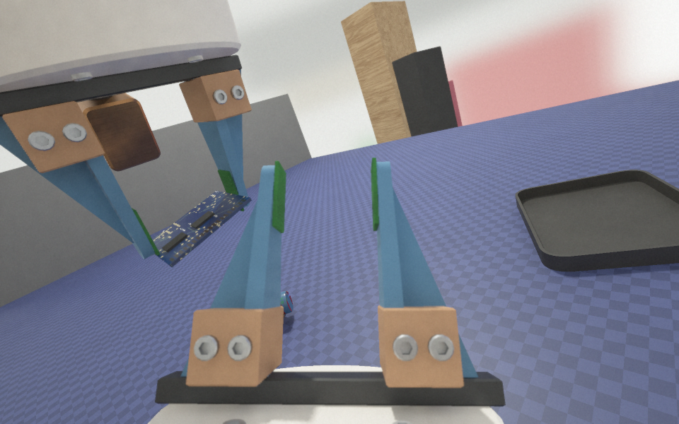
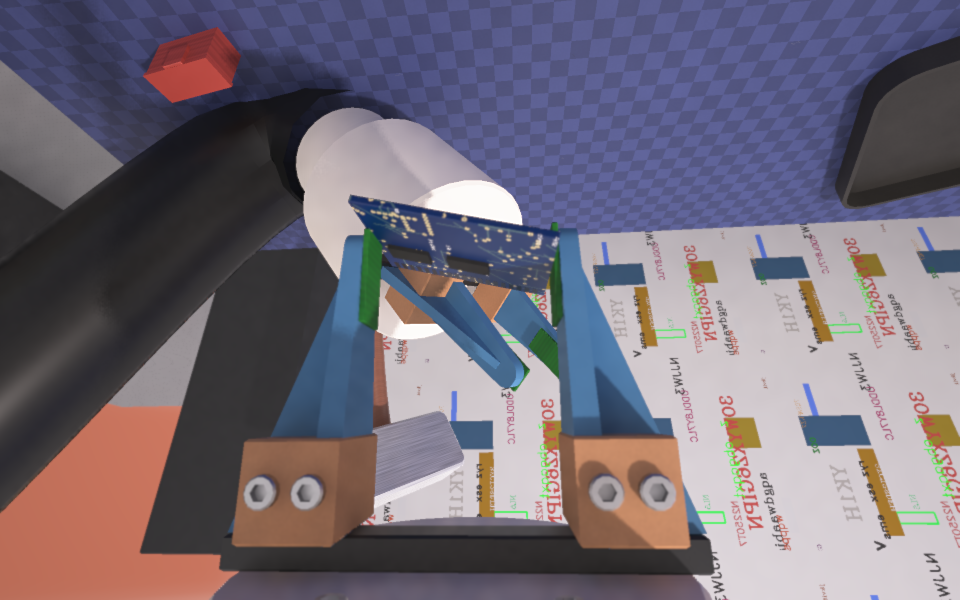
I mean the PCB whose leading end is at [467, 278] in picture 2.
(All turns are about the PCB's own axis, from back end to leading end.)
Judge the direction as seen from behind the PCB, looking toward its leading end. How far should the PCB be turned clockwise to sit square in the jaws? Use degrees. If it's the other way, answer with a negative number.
-13

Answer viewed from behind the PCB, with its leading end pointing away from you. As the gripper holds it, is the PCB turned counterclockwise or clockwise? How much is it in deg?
clockwise, 13°

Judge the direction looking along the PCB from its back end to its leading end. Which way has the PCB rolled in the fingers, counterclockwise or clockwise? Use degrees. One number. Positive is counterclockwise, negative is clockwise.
-13

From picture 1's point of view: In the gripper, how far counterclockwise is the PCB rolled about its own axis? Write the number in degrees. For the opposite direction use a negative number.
+13
